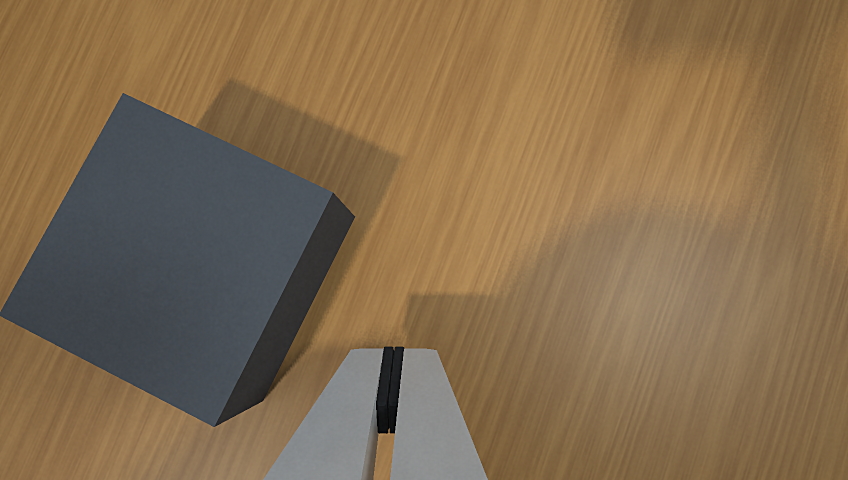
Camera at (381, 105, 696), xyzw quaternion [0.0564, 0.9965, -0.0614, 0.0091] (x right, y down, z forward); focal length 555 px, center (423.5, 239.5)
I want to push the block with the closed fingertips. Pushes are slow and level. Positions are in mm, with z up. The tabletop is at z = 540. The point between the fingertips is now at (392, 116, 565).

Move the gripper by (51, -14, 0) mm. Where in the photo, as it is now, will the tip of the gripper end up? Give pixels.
(172, 322)

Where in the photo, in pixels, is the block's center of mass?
(198, 259)

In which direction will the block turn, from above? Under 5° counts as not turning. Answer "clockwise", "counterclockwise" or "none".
clockwise

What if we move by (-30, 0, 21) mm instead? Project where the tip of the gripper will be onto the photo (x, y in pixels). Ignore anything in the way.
(542, 352)
